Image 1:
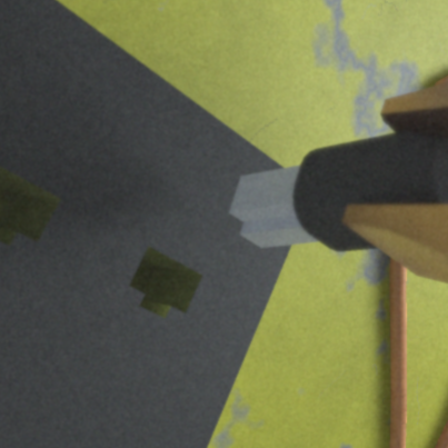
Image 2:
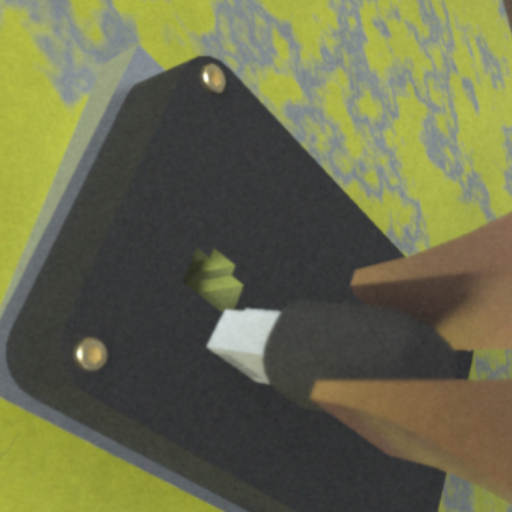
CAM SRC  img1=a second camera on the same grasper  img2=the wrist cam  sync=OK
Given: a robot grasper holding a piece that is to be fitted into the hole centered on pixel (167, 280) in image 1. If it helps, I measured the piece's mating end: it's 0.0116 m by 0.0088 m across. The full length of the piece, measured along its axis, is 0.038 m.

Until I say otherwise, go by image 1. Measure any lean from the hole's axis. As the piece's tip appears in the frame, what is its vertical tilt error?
Tip tilted down
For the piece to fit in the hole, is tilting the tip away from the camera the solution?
Yes
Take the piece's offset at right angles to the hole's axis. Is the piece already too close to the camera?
No
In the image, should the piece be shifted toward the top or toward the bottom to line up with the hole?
Toward the bottom
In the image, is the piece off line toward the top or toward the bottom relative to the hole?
Toward the top
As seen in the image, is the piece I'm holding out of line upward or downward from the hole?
upward
